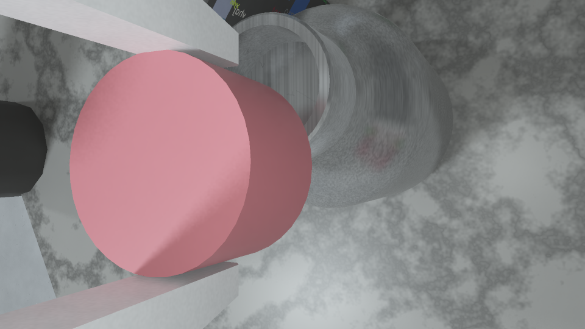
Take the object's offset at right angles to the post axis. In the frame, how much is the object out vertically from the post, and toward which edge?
21 mm, toward the bottom edge
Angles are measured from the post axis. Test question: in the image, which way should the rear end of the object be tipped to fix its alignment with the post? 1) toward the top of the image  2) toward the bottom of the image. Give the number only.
2
